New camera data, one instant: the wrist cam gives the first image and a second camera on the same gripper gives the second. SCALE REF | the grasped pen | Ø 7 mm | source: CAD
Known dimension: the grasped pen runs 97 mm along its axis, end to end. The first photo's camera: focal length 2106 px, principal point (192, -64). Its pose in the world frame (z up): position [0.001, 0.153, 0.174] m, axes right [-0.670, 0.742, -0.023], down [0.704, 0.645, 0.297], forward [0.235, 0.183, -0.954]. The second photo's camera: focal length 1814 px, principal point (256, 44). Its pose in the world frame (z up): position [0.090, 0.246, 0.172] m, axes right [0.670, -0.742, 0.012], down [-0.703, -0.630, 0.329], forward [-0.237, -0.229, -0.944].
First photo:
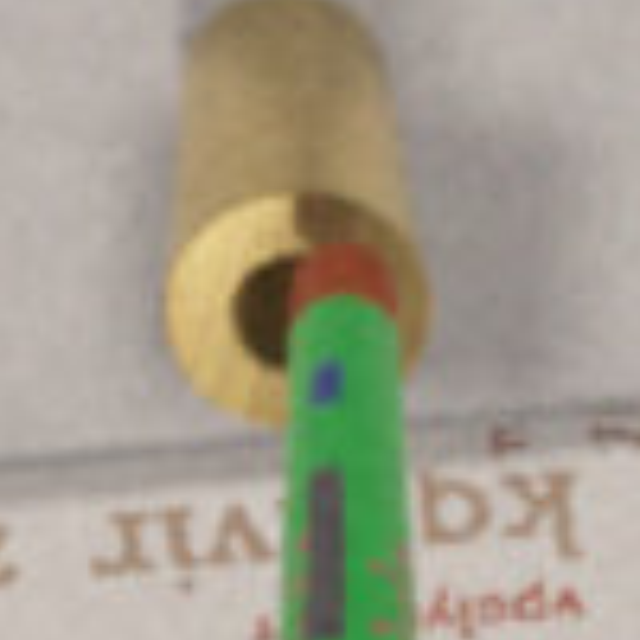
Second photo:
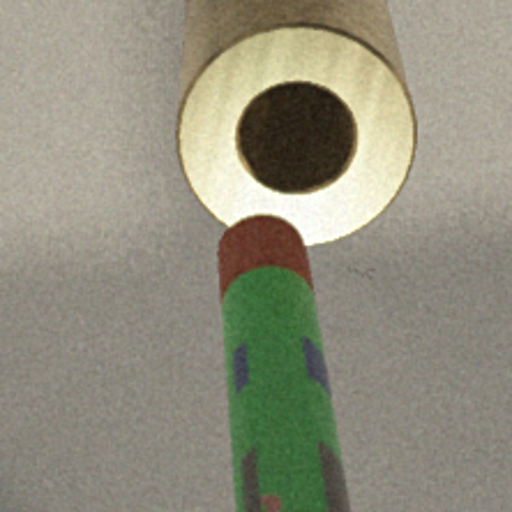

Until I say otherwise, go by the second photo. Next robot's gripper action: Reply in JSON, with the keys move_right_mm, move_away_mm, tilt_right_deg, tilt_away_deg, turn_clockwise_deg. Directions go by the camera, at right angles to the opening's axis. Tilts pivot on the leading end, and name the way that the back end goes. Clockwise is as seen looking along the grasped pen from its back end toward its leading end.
{"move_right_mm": 3.3, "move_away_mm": -6.0, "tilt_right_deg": -2, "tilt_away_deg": -2, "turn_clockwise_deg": 0}
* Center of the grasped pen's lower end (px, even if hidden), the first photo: (344, 283)
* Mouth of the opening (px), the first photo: (297, 314)
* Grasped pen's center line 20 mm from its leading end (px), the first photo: (345, 422)
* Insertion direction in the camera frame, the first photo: [0.02, -0.30, 0.95]
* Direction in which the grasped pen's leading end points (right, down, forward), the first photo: [0.07, -0.26, 0.96]
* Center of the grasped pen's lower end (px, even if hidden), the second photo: (261, 247)
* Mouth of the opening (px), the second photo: (296, 138)
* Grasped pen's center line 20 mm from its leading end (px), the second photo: (277, 384)
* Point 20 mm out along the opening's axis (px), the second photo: (305, 245)
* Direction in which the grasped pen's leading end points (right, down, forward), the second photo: [-0.05, -0.37, 0.93]
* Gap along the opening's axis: 7.2 mm
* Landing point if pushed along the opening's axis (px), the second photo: (260, 208)
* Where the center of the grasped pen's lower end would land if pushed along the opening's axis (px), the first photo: (339, 237)
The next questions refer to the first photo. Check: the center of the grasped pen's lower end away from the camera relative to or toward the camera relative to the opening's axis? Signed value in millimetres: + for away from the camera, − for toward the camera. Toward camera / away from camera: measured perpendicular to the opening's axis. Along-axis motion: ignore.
-5.9
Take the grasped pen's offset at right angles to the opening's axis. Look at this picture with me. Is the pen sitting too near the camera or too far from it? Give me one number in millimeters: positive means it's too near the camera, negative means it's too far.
+5.9 mm
